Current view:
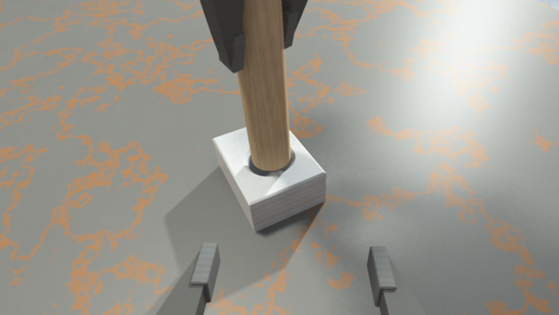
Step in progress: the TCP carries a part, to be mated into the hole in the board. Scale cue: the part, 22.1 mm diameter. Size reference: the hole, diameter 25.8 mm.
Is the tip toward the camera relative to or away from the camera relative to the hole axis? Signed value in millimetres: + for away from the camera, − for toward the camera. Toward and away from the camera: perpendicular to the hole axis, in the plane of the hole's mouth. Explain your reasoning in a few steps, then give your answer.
Tip at x=271, y=156, hole at x=269, y=157
Gap along the axis ≈ 2.5 mm
Pushed straight in, it lands at x=271, y=159
Its miss has a component of 2.0 px toward the camera
Scale that way ≈ 1.19 px/mm
Offset = 2.0 / 1.19 = 1.7 mm
Answer: -1.7
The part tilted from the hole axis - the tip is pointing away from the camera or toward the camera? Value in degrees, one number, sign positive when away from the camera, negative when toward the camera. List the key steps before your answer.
If it were straight, the part would be seen about 48° from end-on
It's seen about 45° from end-on
Its rear end leans 48 - 45 = 3° toward the camera, so its tip points away from the camera
Answer: 3
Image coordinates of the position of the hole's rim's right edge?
x=291, y=155
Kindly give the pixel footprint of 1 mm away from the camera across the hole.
1.2
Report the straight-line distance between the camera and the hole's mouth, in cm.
20.1 cm
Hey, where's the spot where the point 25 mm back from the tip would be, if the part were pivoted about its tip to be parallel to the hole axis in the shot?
x=266, y=120
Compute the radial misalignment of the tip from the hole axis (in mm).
2.0
